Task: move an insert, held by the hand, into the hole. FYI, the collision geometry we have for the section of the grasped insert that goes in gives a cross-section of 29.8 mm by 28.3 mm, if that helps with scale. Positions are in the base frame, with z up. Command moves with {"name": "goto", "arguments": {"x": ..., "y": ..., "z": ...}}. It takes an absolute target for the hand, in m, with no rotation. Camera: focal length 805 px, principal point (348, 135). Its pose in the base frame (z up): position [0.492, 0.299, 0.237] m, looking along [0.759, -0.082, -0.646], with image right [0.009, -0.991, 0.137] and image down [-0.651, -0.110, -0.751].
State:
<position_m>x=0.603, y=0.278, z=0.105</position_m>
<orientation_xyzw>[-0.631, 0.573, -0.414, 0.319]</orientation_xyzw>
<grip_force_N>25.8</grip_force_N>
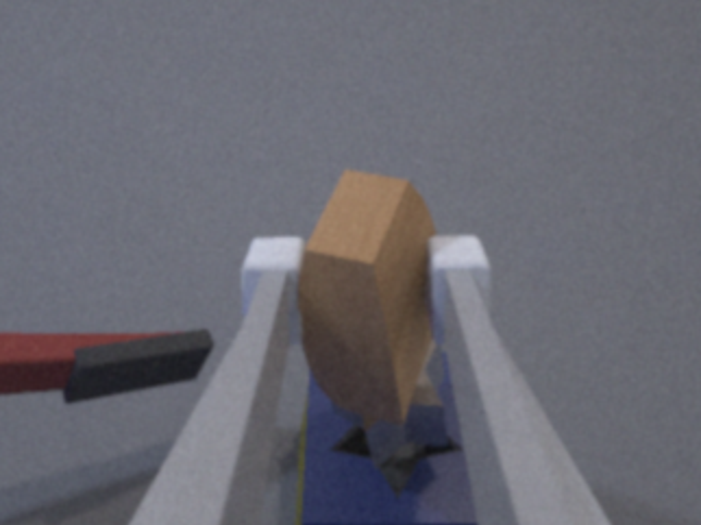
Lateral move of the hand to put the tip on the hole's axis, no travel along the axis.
{"name": "goto", "arguments": {"x": 0.603, "y": 0.278, "z": 0.105}}

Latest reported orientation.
[-0.631, 0.573, -0.414, 0.319]

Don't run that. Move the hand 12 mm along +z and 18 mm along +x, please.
{"name": "goto", "arguments": {"x": 0.621, "y": 0.278, "z": 0.117}}
